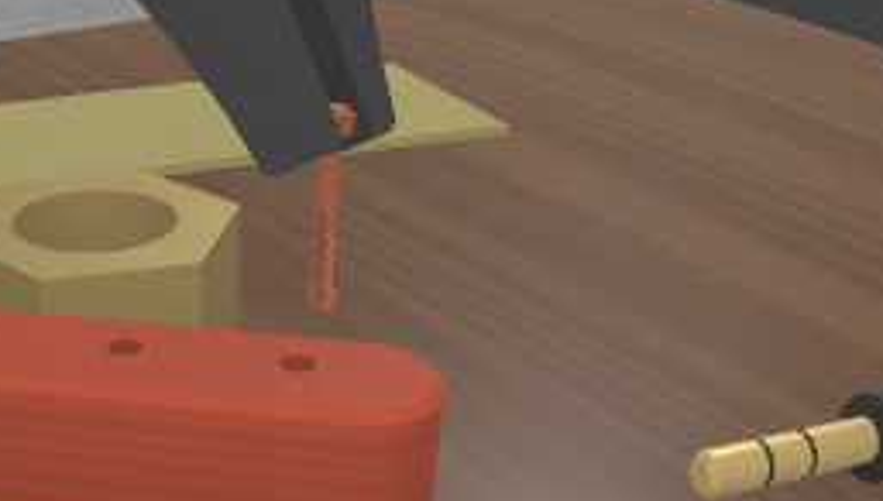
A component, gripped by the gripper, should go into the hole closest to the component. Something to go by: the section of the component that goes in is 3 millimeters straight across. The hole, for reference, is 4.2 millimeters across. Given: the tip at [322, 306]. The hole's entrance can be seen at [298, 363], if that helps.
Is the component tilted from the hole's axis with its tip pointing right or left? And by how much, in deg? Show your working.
Tip at [322, 306]
10 mm back along its center line: [325, 226]
If it were straight, that would be at [326, 224]
The difference has a component of 0.7 px left
At about 9.07 px/mm, that's 0.7 / 9.07 = 0.1 mm
Its tail end leans asin(0.1 / 10) = 1° that way, so its tip points right
=> Right, 1°
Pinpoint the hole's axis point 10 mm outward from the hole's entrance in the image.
[301, 285]
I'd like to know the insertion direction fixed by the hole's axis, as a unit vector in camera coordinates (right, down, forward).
[-0.01, 0.88, 0.48]
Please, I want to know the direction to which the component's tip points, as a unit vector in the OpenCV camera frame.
[0.00, 0.85, 0.52]
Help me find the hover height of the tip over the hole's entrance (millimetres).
7.2 mm
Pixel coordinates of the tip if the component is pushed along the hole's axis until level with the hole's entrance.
[319, 362]
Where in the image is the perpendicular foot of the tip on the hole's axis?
[300, 307]
